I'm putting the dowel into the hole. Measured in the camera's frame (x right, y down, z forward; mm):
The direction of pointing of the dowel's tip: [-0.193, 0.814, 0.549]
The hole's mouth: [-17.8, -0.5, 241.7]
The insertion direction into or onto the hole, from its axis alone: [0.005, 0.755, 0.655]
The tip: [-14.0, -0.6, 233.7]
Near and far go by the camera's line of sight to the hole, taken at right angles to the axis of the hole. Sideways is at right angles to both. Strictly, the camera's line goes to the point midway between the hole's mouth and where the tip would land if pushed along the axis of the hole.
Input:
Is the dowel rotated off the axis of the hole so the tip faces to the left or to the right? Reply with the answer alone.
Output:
Left
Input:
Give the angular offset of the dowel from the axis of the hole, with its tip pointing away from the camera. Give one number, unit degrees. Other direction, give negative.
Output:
-6
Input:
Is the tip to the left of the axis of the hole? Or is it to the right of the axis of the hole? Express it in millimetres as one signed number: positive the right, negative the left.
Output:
3.3
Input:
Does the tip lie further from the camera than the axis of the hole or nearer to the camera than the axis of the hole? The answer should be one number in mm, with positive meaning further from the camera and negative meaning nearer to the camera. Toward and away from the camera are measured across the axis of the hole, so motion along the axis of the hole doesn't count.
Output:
-6.3
